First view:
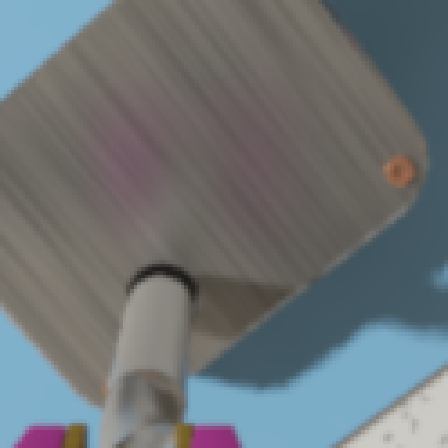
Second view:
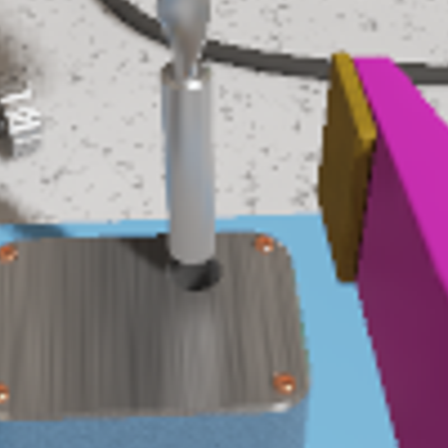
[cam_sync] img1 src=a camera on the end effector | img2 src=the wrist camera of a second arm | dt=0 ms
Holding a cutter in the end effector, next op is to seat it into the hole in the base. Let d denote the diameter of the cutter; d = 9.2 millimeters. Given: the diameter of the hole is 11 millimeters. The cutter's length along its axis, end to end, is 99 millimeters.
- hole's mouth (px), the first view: (163, 299)
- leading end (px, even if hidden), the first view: (160, 307)
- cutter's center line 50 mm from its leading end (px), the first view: (143, 426)
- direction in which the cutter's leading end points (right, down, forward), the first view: [-0.03, -0.42, 0.91]
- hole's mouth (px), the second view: (194, 270)
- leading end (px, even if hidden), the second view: (192, 250)
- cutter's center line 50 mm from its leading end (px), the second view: (184, 44)
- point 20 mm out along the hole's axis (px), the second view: (194, 197)
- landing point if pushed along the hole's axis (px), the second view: (192, 272)
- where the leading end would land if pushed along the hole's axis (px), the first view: (162, 295)
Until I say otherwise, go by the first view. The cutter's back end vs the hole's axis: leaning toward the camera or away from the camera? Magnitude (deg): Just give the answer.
toward, 1.6°
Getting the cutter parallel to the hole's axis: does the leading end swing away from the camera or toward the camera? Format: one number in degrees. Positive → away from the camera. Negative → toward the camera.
-1.6
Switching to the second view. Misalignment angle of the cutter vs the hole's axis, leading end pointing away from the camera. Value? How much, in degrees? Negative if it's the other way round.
+0.5
